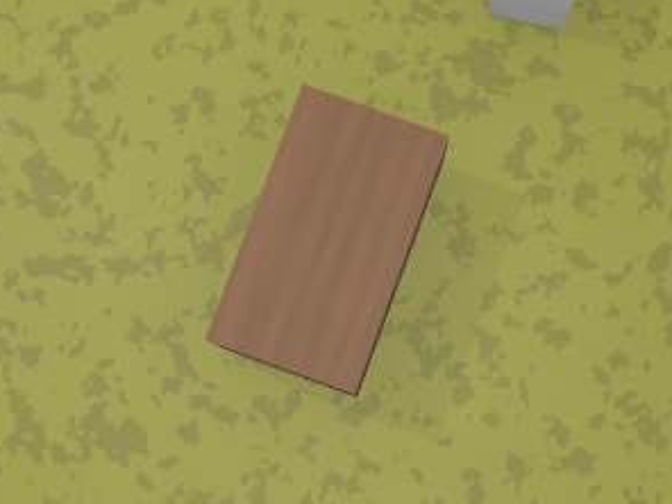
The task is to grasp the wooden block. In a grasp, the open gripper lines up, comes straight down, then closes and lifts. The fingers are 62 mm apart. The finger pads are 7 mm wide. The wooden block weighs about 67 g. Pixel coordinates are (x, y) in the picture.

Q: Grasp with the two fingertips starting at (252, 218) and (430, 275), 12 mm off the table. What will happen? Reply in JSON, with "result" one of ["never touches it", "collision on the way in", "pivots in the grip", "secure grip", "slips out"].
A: {"result": "secure grip"}
